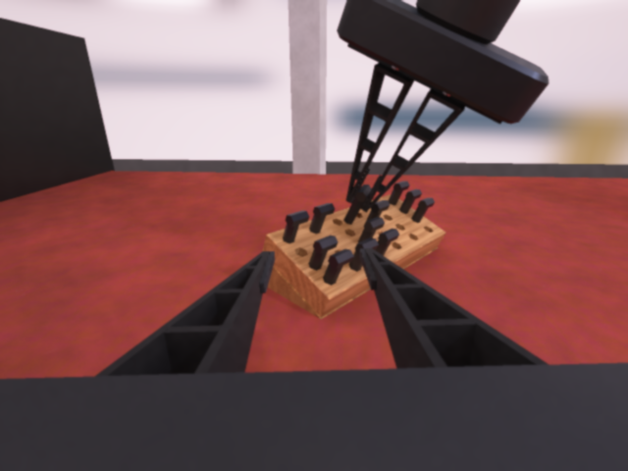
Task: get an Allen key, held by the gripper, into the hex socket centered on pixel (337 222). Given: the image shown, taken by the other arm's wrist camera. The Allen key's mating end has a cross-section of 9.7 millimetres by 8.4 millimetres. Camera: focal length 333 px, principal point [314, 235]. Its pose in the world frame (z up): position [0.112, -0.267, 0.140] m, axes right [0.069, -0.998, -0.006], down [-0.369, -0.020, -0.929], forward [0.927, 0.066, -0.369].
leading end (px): [348, 221]
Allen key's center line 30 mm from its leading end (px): [362, 195]
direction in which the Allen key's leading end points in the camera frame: [-0.32, 0.70, 0.64]
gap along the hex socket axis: 0.5 mm
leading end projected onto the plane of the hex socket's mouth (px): [347, 222]
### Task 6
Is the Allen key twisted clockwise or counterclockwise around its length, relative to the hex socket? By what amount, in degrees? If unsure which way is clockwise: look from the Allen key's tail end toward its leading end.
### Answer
Hard to tell from this view: somewhere between 3.0° clockwise and 36.0° counterclockwise. I'd look again from closer, or from another side.
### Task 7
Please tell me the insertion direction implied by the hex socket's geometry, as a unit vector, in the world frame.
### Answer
[0.26, 0.29, -0.92]
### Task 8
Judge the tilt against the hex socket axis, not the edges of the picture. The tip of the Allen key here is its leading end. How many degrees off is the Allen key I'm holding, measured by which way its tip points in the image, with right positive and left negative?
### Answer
-4.5°
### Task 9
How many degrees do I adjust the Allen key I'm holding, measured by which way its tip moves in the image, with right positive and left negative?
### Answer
4.5°
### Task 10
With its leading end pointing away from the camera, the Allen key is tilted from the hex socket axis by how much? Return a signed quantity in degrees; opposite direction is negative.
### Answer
+3.1
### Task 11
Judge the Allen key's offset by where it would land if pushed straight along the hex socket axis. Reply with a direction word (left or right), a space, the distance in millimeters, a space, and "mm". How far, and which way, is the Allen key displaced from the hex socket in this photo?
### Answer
right 8.4 mm
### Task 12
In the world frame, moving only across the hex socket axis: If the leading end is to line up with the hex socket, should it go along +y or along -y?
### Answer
+y
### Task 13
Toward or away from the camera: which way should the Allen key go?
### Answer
Toward the camera
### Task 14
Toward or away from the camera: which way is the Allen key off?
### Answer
Away from the camera
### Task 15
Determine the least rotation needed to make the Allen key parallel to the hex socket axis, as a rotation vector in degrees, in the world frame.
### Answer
[-4, 4, 0]
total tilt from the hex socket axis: 5.4°
